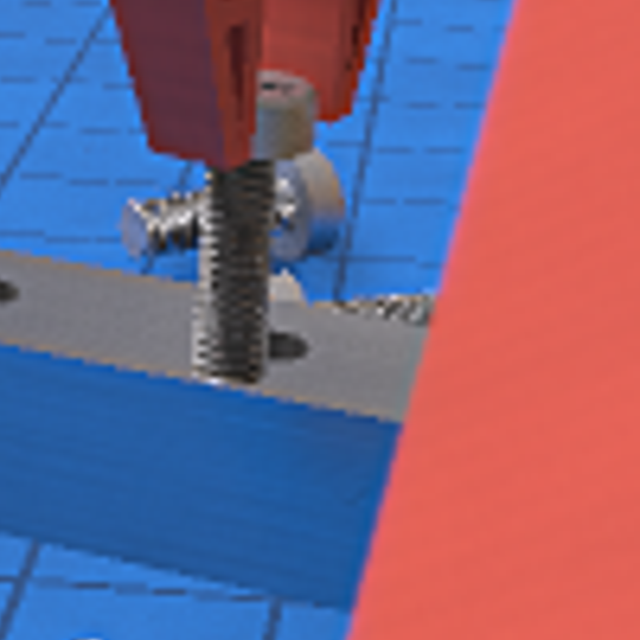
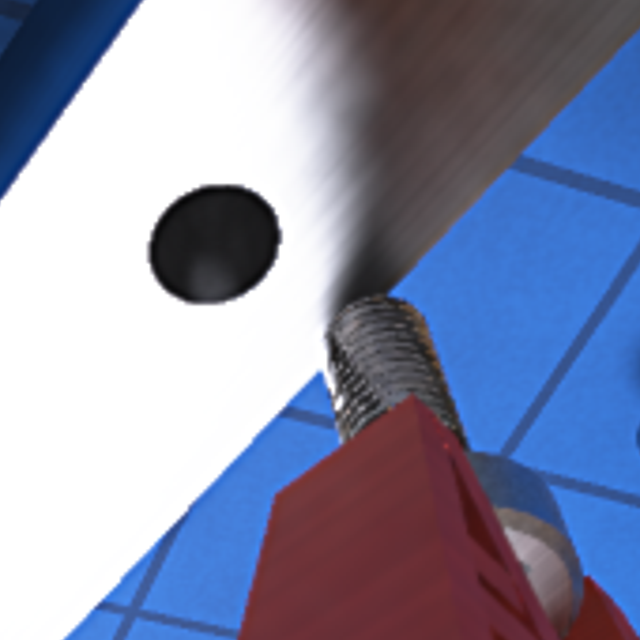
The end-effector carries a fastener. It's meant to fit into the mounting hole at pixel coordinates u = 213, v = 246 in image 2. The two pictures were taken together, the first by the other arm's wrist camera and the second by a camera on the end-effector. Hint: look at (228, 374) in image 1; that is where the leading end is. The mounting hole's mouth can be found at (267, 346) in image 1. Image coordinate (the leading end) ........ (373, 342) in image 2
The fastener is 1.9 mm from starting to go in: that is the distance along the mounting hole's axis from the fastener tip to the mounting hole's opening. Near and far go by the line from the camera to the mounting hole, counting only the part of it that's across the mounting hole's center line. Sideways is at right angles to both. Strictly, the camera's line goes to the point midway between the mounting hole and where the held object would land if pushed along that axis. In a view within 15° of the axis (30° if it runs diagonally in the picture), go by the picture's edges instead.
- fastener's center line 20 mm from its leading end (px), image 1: (239, 185)
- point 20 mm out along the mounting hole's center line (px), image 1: (273, 167)
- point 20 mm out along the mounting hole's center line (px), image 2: (251, 414)
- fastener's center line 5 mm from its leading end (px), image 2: (384, 380)
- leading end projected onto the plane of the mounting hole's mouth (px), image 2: (368, 328)
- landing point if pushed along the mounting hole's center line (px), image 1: (228, 391)

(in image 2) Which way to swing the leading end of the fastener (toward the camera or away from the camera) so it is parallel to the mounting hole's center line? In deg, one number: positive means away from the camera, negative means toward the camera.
-2

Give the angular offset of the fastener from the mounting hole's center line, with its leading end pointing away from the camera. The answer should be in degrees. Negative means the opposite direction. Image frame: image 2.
2

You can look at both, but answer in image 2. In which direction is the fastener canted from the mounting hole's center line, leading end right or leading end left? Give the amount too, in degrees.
right, 1 degree

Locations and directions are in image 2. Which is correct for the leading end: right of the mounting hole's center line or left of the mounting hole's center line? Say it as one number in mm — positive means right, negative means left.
8.8

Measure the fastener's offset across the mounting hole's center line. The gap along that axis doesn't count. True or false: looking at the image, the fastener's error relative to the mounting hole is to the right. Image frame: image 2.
True

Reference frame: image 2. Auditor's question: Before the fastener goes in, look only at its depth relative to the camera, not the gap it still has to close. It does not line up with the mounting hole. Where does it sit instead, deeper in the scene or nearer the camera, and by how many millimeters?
Deeper in the scene, 10.7 mm

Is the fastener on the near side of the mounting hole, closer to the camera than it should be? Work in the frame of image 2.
No
